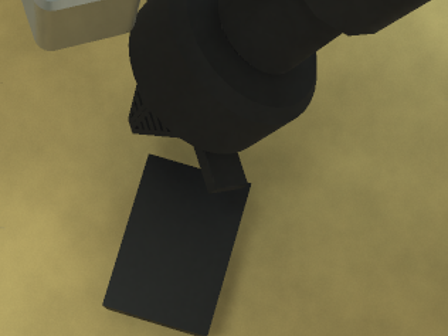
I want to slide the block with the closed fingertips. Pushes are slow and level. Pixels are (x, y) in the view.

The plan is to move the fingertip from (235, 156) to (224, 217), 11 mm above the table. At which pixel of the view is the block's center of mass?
(175, 249)

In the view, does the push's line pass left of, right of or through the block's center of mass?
Right of it

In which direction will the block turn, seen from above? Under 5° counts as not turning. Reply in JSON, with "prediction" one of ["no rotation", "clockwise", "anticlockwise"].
{"prediction": "clockwise"}
